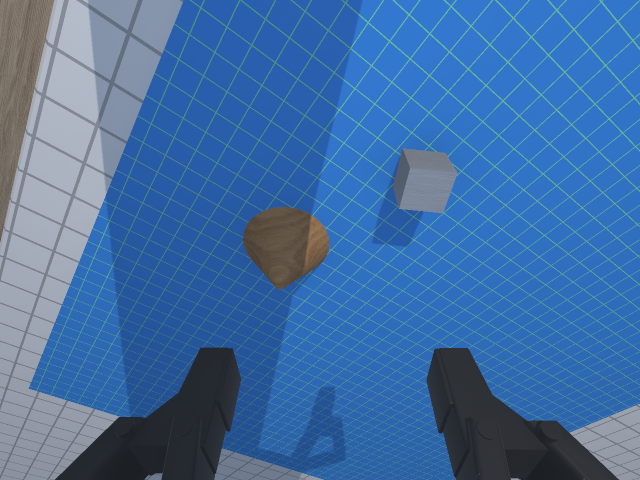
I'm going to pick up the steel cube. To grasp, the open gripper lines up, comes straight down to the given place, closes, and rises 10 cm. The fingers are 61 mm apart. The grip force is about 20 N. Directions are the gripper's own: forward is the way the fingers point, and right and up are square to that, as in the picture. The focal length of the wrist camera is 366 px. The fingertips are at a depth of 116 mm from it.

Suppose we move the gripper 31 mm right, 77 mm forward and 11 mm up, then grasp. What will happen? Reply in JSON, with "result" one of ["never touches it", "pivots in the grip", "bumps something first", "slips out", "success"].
{"result": "success"}

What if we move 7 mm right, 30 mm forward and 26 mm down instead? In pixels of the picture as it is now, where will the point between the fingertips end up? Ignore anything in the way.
(349, 338)

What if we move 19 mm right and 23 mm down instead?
(387, 402)

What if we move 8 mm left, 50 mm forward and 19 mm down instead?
(313, 292)

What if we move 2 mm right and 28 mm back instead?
(340, 458)

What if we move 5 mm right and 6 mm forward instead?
(347, 348)

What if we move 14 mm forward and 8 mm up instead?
(332, 312)

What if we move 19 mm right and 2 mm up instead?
(395, 360)

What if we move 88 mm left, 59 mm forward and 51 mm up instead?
(91, 141)
